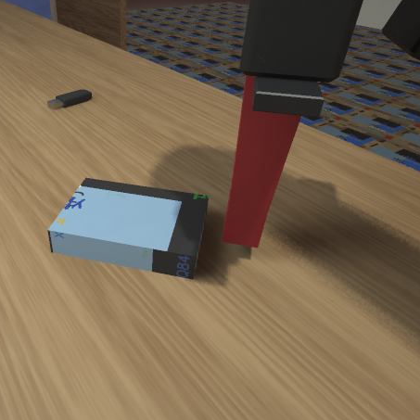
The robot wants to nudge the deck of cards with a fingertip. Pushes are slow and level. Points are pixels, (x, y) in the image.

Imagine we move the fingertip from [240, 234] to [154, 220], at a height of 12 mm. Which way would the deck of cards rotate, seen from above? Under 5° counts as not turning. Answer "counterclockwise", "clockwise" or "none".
none
